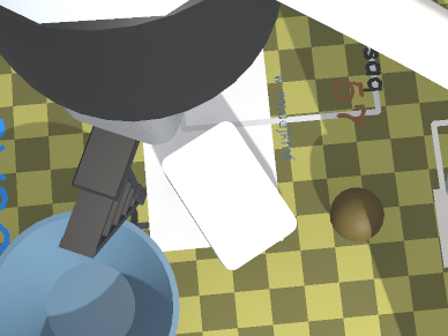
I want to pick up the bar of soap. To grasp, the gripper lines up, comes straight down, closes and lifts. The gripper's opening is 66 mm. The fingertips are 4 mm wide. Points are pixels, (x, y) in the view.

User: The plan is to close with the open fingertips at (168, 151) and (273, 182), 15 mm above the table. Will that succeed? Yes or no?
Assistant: No
